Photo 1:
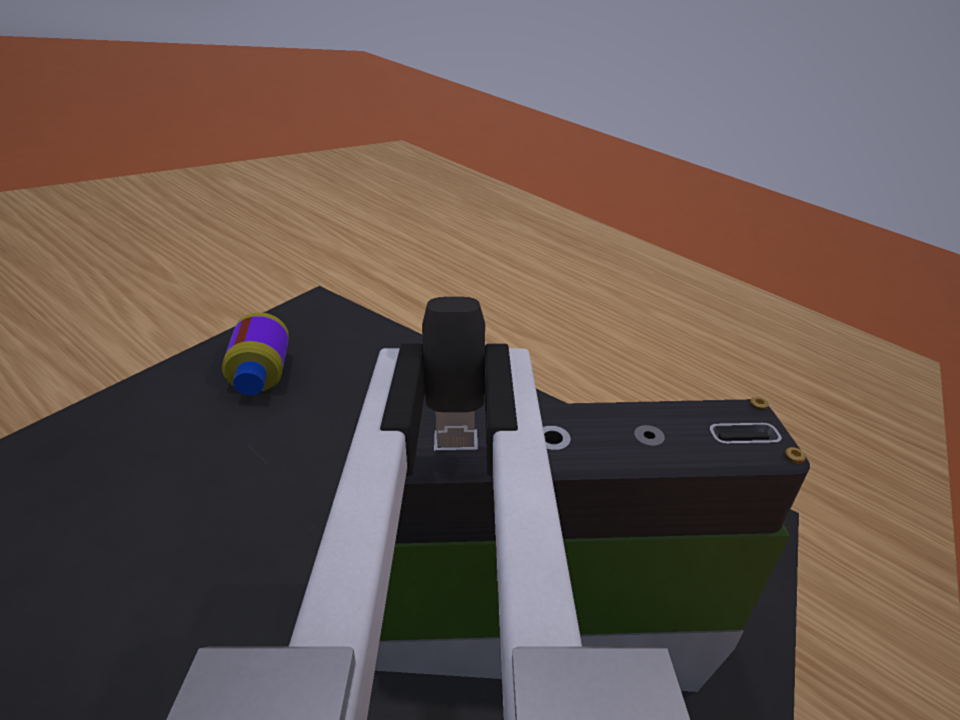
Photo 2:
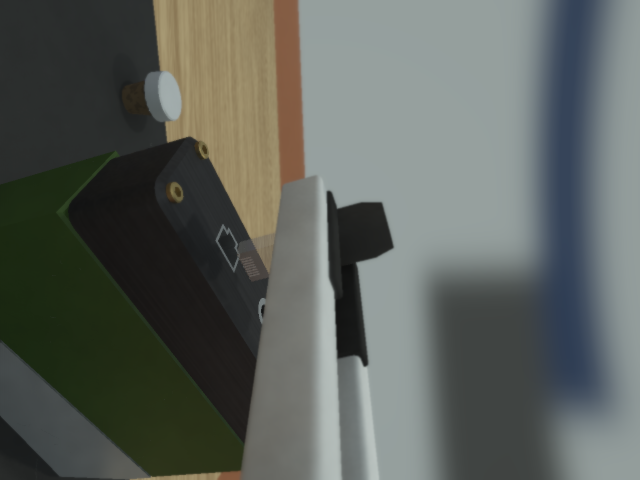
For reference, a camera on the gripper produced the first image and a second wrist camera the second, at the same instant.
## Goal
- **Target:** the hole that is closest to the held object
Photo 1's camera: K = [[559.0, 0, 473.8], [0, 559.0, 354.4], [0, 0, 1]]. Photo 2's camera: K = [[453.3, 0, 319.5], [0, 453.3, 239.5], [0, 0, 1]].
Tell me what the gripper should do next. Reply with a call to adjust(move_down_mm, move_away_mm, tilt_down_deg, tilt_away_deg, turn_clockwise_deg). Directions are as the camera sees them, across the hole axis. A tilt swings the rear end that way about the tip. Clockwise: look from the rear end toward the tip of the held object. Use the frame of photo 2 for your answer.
adjust(-5.6, 7.5, 3, -5, -2)
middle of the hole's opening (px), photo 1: [455, 439]
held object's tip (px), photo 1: [455, 440]
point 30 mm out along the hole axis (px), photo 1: [453, 368]
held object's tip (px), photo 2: [245, 262]
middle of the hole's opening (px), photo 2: [228, 248]
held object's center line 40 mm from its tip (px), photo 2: [365, 230]
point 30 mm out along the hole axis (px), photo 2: [310, 230]
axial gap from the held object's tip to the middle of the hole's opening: 8 mm
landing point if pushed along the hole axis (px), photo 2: [221, 266]
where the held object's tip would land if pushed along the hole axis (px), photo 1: [456, 459]

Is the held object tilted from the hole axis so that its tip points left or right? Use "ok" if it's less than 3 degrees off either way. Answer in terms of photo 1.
ok
